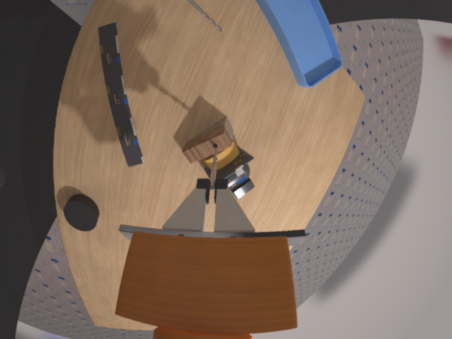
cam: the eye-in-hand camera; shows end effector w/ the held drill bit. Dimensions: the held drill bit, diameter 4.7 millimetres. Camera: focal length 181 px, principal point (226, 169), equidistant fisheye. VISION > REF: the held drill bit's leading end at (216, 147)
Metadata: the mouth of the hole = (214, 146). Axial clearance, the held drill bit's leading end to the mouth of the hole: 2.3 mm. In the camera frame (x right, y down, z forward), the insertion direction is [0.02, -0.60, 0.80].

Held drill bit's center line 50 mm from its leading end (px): (213, 175)
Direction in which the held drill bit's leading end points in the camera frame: [0.02, -0.60, 0.80]
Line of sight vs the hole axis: 30°
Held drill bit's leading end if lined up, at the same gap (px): (214, 147)
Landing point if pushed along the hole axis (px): (216, 146)
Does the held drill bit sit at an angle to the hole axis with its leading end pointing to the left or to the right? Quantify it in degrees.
0°
